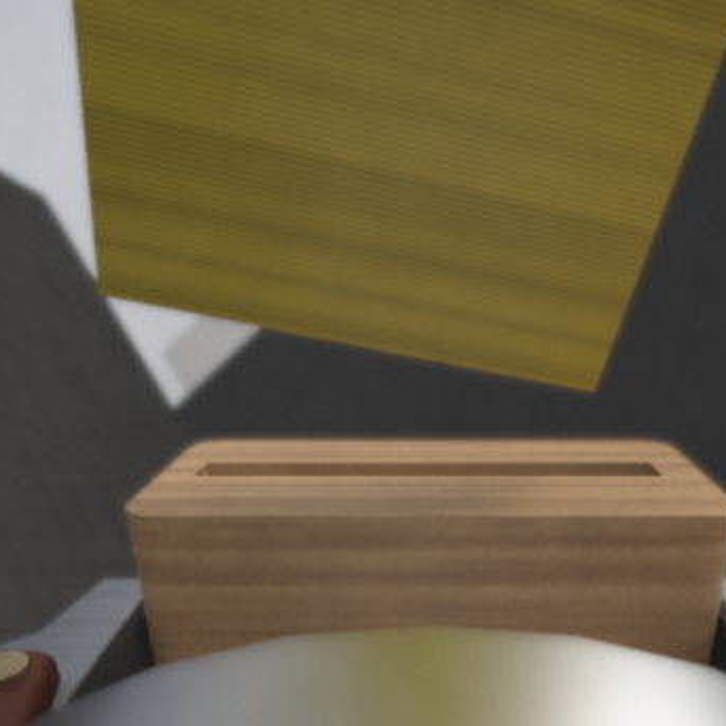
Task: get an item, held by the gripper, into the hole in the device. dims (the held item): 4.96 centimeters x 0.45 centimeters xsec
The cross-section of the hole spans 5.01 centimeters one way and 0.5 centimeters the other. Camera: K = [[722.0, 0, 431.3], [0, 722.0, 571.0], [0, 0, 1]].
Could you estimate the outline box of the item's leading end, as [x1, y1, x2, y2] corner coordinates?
[98, 280, 594, 392]
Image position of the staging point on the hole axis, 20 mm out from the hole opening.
(427, 272)
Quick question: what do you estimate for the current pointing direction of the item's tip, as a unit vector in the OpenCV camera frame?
[-0.20, 0.75, 0.63]
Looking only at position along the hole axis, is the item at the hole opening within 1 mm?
no
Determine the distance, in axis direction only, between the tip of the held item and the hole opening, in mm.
13.8
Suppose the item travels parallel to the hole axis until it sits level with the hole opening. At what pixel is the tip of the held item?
(364, 468)
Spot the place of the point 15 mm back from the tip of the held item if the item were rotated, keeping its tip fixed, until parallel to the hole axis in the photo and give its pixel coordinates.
(352, 169)
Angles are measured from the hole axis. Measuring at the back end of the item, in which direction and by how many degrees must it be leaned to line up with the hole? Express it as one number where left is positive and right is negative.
+11°
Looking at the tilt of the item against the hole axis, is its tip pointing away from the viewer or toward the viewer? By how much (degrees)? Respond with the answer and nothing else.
16° away
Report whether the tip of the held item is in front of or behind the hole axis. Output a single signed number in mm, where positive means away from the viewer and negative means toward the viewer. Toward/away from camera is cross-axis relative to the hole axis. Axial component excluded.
0.4
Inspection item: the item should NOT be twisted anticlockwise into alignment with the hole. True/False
True
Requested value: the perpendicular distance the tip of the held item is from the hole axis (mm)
7.0
